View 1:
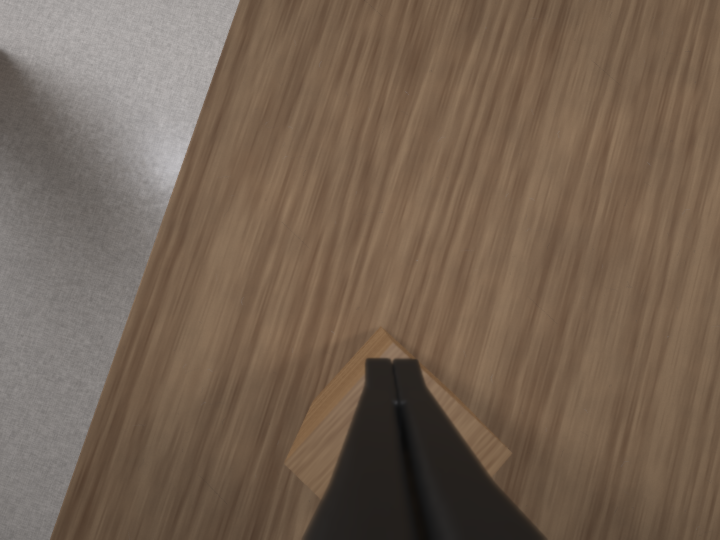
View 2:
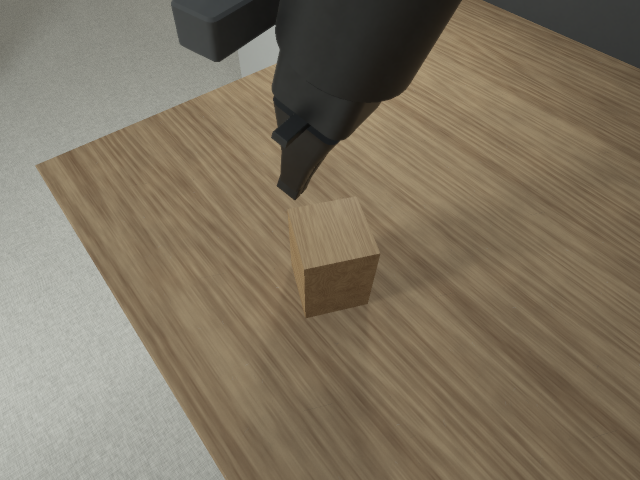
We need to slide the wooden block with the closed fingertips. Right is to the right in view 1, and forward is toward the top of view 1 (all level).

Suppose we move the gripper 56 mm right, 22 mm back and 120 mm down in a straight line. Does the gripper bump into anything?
Yes
